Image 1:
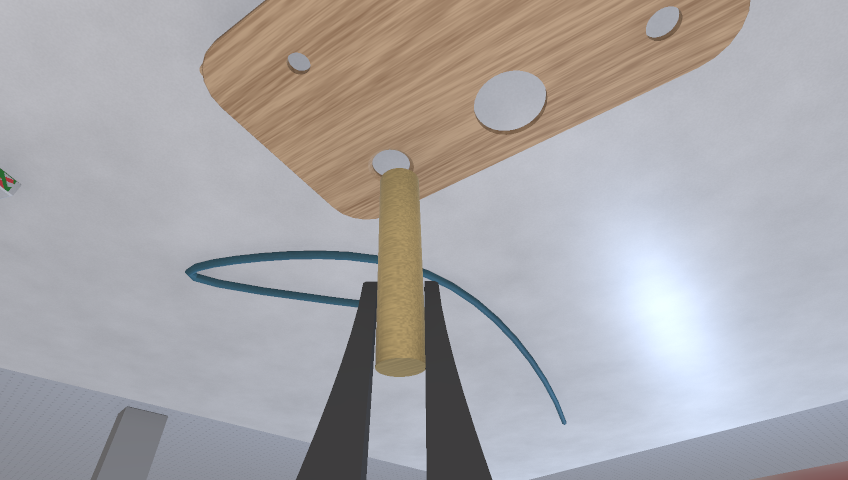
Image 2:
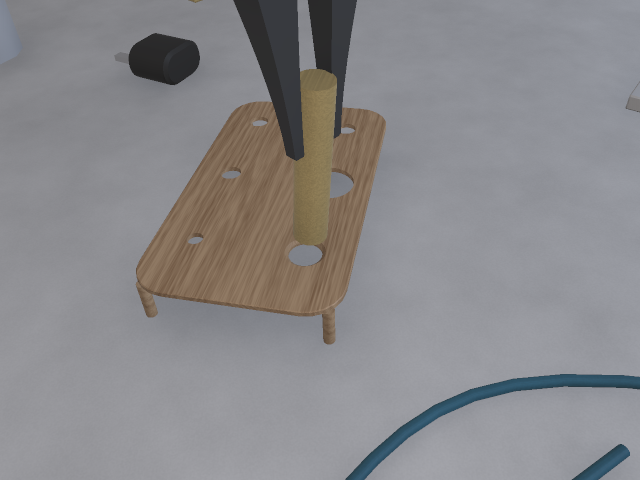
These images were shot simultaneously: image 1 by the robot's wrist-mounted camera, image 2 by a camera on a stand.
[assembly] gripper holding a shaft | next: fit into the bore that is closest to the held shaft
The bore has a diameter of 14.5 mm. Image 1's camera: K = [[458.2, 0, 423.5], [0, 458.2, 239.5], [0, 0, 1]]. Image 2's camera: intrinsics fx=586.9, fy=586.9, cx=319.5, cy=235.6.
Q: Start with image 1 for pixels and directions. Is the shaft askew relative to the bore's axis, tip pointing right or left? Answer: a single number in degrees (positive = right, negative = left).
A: -1
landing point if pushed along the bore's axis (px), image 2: (311, 248)
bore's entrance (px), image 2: (305, 251)
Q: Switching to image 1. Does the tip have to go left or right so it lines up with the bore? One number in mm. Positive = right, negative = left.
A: -3
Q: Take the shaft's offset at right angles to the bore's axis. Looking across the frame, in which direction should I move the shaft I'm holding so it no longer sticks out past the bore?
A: To the left.
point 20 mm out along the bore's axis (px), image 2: (302, 215)
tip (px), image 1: (399, 181)
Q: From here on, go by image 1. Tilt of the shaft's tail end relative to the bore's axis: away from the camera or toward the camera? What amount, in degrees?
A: 4° away
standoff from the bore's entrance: 8 mm
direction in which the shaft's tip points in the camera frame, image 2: [-0.04, 0.72, 0.70]
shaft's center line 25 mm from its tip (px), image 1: (399, 235)
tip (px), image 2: (310, 233)
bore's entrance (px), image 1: (391, 167)
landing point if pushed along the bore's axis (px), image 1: (399, 167)
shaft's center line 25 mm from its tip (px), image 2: (311, 186)
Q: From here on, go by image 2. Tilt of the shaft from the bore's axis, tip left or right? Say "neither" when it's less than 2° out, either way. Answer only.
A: left
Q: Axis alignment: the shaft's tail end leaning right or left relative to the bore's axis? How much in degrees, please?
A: 4° right
